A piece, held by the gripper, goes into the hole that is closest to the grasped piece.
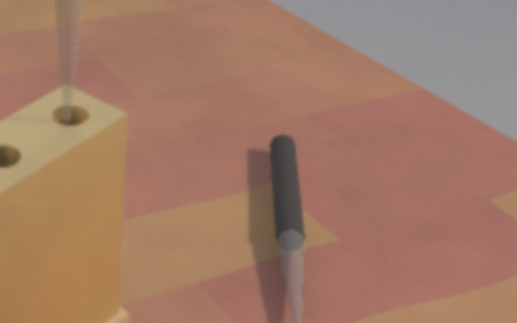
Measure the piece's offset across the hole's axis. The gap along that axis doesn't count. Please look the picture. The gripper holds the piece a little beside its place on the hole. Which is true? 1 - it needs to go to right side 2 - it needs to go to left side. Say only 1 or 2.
1
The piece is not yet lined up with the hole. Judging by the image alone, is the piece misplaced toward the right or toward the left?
Toward the left
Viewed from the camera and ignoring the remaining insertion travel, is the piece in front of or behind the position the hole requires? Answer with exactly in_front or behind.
in_front
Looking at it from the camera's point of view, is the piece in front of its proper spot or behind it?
front
